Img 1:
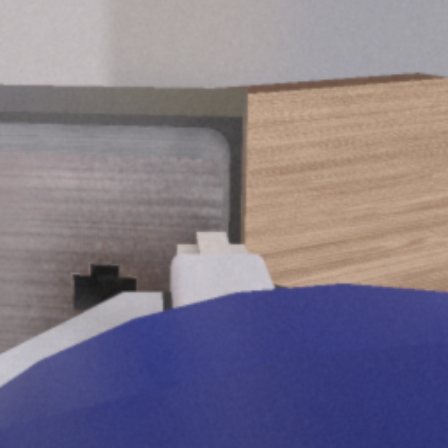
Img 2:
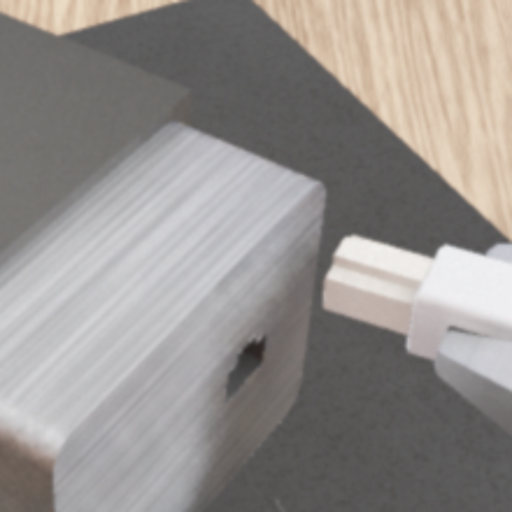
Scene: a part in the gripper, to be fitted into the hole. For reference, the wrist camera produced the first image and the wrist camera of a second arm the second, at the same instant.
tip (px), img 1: (210, 262)
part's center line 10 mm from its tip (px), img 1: (214, 282)
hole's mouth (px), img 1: (104, 293)
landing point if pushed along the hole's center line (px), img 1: (212, 253)
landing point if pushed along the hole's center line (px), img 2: (313, 260)

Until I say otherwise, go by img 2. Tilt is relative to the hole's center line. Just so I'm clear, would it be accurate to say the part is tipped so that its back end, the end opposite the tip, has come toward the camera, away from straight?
No

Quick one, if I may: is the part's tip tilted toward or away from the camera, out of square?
Toward
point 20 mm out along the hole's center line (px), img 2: (353, 421)
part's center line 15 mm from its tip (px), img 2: (424, 298)
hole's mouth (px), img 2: (245, 368)

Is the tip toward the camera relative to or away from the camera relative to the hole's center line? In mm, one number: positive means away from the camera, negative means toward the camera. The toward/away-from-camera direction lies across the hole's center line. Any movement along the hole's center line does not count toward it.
+7.1

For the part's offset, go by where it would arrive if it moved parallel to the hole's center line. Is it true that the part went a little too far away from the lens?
Yes

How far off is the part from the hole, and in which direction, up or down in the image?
20.5 mm up
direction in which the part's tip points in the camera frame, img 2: [-0.89, -0.32, 0.33]
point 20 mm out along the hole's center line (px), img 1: (79, 343)
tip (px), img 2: (336, 271)
